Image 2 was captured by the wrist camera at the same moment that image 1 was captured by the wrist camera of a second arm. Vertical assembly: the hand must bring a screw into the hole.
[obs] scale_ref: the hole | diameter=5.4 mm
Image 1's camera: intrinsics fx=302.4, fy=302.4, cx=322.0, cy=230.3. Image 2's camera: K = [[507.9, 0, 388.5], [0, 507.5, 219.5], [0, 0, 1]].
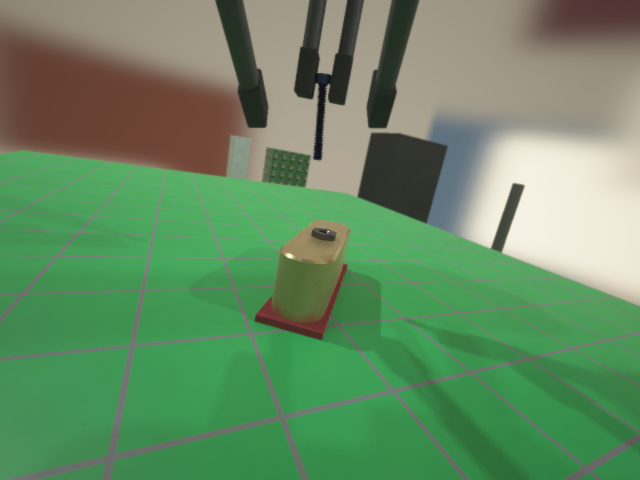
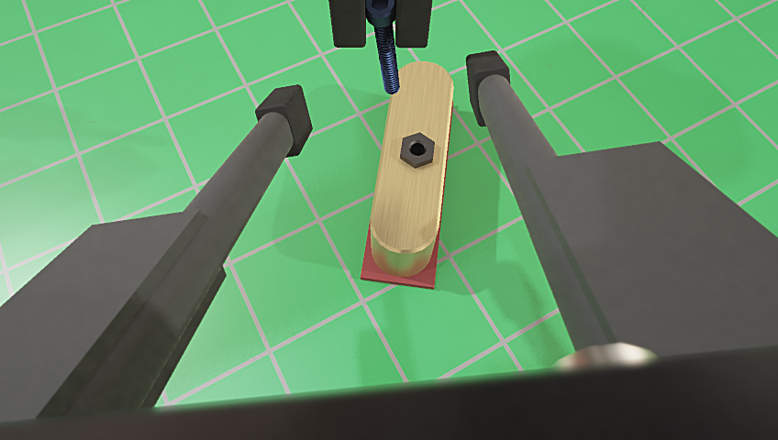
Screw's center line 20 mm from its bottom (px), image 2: (386, 49)
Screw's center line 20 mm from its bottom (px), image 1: (320, 116)
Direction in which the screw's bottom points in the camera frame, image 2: [0.08, 0.28, 0.96]
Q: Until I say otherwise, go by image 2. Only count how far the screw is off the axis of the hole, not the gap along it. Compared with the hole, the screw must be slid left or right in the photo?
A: Right
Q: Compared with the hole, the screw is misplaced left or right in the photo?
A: Left
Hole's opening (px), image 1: (324, 231)
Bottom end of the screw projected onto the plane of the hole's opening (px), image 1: (305, 227)
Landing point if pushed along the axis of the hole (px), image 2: (390, 148)
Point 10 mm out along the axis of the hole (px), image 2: (419, 133)
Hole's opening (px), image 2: (417, 148)
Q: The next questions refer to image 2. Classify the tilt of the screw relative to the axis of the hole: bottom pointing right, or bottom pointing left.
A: Right
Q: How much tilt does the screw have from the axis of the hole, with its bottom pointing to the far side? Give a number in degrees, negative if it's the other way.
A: 8
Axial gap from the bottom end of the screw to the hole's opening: 35.7 mm
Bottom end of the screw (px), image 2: (392, 87)
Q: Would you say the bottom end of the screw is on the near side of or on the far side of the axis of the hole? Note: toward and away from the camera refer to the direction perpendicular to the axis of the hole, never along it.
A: Near side
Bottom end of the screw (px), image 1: (317, 159)
